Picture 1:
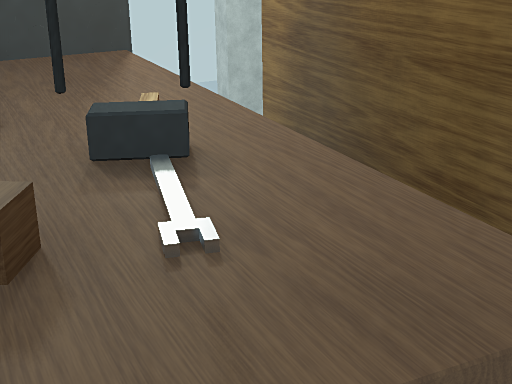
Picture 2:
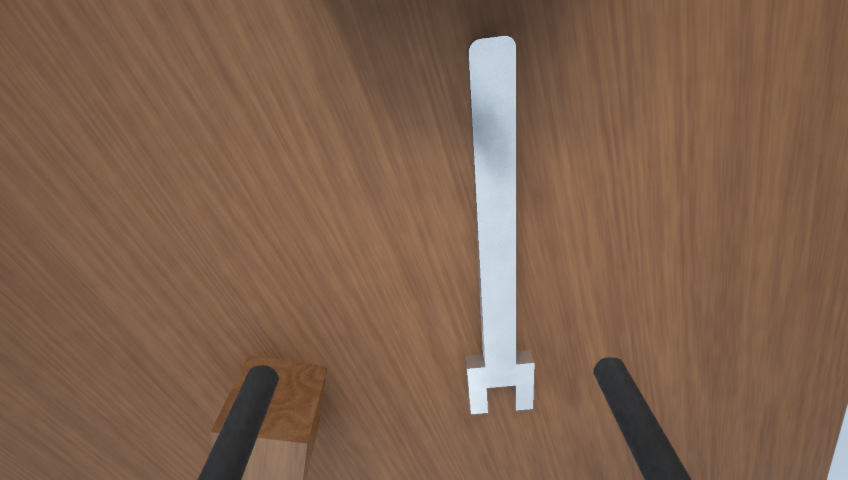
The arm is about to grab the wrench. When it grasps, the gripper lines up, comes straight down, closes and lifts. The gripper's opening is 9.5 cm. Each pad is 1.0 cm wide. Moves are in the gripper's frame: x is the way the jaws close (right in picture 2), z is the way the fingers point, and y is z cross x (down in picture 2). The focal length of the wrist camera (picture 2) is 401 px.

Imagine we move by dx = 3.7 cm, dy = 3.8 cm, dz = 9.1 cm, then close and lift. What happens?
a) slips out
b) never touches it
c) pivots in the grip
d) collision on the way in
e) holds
e

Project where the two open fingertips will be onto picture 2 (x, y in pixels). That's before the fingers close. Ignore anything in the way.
(410, 290) and (583, 286)

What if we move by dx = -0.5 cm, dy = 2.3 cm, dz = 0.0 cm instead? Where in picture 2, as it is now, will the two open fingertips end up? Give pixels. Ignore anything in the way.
(278, 421) and (563, 415)

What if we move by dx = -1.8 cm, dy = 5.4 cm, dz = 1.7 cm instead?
(276, 433) and (507, 428)

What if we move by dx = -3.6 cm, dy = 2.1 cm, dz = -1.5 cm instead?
(159, 463) and (478, 455)

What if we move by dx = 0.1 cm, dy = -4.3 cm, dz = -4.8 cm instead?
(131, 423) and (779, 408)
